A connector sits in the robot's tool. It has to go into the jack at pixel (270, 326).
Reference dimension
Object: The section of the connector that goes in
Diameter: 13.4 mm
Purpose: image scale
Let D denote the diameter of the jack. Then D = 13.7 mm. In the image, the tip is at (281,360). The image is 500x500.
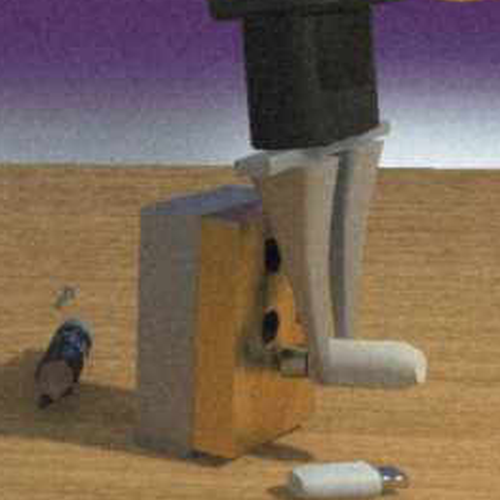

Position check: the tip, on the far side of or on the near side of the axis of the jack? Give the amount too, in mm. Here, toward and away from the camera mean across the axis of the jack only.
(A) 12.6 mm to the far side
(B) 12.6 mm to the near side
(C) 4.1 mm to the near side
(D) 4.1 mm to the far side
A
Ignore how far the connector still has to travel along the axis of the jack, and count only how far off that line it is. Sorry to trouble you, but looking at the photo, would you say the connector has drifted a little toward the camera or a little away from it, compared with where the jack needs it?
away
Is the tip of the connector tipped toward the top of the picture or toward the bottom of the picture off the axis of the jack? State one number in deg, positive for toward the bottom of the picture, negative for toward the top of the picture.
8.5
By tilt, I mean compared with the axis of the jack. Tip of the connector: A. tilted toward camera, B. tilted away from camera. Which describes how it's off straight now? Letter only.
A
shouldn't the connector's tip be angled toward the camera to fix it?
no
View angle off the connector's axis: 68.0°
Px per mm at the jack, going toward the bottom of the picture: 2.6
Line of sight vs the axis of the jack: 63.1°
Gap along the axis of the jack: 0.9 mm
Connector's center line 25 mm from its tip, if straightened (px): (342,373)
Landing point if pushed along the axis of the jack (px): (279,360)
